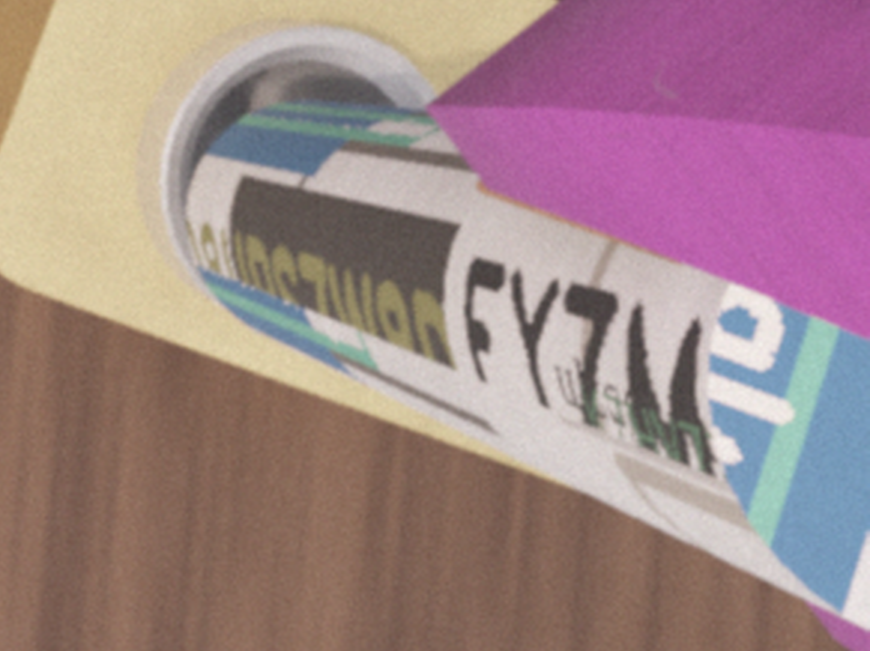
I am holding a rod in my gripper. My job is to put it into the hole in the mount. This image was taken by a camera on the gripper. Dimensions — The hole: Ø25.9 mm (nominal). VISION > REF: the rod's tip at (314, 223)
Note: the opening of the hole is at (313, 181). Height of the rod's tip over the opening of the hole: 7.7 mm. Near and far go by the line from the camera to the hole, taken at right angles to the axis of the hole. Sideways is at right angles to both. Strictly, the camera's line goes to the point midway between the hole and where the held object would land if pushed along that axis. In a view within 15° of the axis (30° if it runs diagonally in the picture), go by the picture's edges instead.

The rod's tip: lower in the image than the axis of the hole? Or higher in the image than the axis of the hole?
lower
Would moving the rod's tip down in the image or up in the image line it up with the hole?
up
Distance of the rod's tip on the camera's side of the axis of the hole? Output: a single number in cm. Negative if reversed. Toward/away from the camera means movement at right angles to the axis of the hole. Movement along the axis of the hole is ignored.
0.24
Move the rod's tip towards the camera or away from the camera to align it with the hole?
away
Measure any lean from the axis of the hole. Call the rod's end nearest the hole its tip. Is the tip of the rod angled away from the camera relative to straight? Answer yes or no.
yes
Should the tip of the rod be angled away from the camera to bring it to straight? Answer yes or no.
no
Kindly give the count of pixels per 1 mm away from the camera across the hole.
9.0
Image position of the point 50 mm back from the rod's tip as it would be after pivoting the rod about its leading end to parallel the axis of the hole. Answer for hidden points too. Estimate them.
(628, 367)
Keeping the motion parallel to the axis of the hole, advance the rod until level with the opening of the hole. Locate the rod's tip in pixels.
(278, 207)
